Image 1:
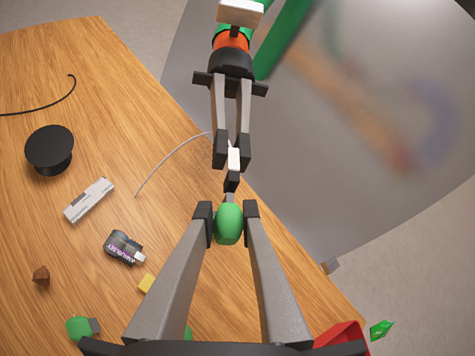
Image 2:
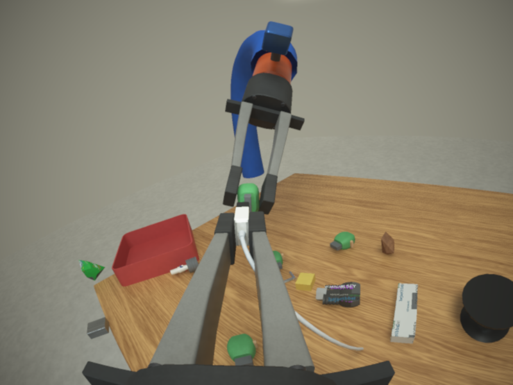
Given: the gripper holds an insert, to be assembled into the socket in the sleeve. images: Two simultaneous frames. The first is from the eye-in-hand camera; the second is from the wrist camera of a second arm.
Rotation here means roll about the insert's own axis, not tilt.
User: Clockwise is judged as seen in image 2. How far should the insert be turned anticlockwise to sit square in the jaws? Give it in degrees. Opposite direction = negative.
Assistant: -16

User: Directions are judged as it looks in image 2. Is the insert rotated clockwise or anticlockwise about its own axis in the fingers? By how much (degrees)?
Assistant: 16 degrees anticlockwise

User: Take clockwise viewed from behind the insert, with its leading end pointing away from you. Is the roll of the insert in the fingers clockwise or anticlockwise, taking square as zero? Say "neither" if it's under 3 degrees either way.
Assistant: Clockwise
